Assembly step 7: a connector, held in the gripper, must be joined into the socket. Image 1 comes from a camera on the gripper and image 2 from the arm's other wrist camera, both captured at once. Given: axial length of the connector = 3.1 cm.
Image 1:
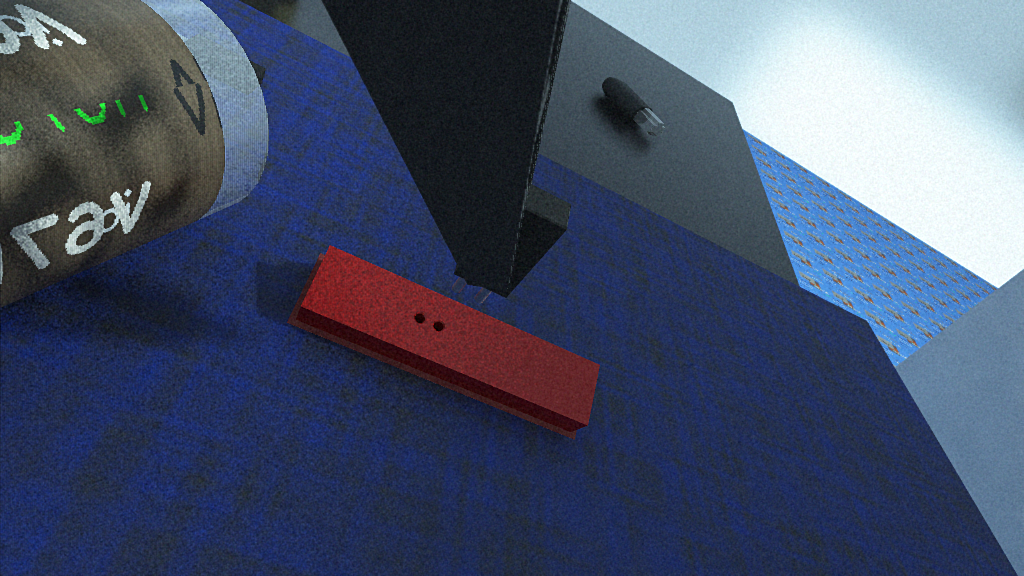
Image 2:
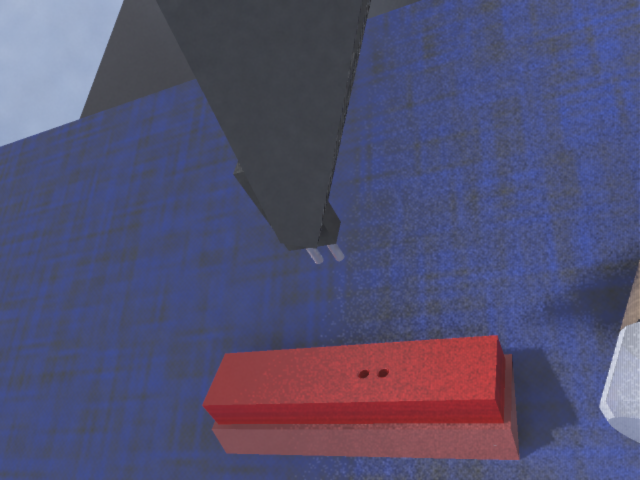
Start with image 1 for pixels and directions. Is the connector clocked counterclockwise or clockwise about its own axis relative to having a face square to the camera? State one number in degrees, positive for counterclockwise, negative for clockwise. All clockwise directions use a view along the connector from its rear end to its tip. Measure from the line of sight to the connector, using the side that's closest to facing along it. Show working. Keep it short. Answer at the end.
Across its tip, its midline runs from (452, 287) to (483, 300)
Square to the camera, that would run from (454, 283) to (481, 304)
So it's rolled about 18° counterclockwise
=> 18
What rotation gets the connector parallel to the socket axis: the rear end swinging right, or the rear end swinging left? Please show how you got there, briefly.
Tip at (467, 294)
30 mm back along its center line: (537, 206)
If it were straight, that would be at (531, 225)
The difference has a component of 6.8 px right
At about 5.61 px/mm, that's 6.8 / 5.61 = 1.2 mm
Its rear end leans asin(1.2 / 30) = 2° that way, so its tip points left
=> left
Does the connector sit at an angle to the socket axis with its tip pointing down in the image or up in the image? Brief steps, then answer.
Tip at (467, 294)
30 mm back along its center line: (537, 206)
If it were straight, that would be at (531, 225)
The difference has a component of 22.4 px up in the image
At about 5.25 px/mm, that's 22.4 / 5.25 = 4.3 mm
Its rear end leans asin(4.3 / 30) = 8° that way, so its tip points down in the image
=> down
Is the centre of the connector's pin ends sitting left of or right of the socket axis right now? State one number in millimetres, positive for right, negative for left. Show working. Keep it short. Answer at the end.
Tip at (467, 294), socket at (429, 321)
Gap along the axis ≈ 32.6 mm
Pushed straight in, it lands at (420, 343)
Its miss has a component of 7.5 px left
Scale that way ≈ 3.96 px/mm
Offset = 7.5 / 3.96 = 1.9 mm
=> -1.9
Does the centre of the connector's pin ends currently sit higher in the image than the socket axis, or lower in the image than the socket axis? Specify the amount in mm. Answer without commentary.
6.0 mm lower
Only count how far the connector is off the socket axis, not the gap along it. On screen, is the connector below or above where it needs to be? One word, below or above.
below
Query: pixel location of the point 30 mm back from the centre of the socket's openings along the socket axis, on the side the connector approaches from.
(472, 274)
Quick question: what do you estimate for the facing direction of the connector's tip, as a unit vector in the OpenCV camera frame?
[-0.43, 0.49, 0.75]
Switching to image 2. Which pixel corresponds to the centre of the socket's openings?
(373, 372)
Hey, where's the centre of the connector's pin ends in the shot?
(329, 259)
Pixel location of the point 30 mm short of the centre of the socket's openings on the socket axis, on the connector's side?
(326, 287)
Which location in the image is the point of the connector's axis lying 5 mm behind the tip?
(320, 244)
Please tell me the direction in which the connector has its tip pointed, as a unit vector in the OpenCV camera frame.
[0.42, 0.62, 0.66]
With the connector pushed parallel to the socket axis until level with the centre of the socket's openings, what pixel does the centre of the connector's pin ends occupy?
(378, 352)
